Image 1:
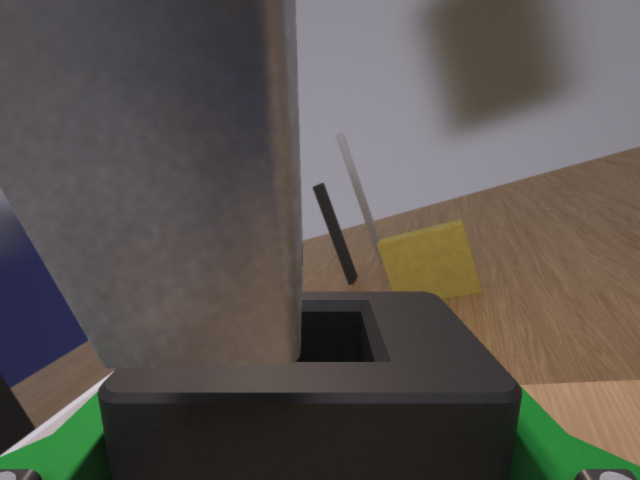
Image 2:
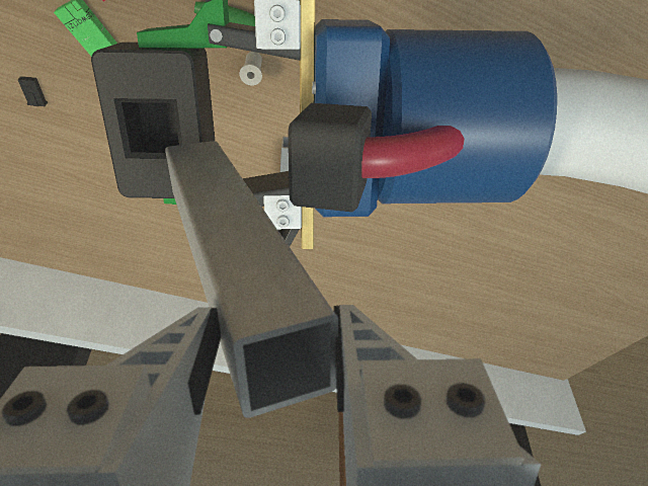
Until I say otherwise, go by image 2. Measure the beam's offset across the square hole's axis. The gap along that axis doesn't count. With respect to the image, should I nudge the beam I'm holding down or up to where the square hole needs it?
up
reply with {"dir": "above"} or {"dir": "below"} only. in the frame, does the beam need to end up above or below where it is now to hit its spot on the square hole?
{"dir": "above"}
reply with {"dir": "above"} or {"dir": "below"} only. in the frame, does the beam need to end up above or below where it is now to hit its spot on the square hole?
{"dir": "above"}
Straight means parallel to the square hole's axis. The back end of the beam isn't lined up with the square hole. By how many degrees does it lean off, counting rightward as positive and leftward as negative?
+21°
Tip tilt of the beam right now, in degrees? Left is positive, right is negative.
+21°
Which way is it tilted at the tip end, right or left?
left
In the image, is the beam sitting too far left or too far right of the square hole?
Right
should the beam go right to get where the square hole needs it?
no
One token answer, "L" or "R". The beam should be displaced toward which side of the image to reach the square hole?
L
